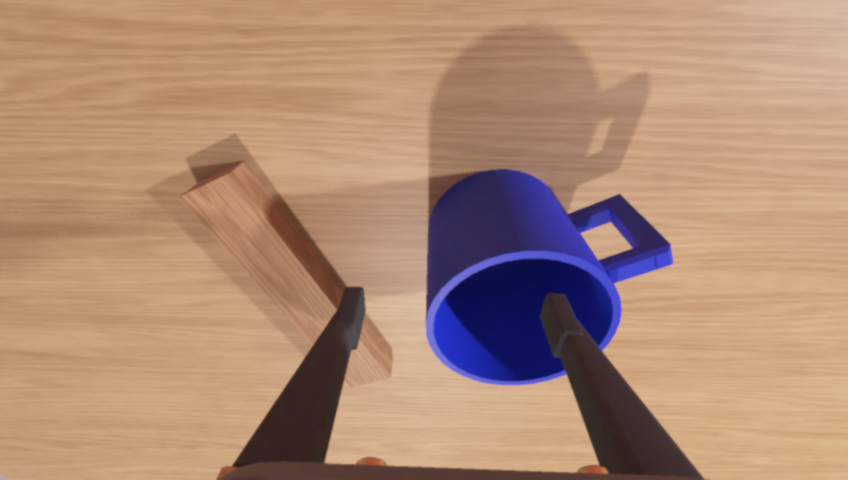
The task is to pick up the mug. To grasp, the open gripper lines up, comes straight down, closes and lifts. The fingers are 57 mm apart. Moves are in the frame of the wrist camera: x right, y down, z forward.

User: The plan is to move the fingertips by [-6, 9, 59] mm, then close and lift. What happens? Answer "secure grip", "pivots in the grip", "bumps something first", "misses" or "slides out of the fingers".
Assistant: secure grip

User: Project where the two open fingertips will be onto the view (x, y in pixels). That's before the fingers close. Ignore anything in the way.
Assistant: [373, 297] and [489, 301]

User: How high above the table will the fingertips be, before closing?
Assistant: 65 mm

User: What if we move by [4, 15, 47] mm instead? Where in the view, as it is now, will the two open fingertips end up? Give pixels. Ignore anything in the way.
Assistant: [390, 313] and [515, 317]

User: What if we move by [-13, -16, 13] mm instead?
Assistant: [335, 247] and [493, 253]
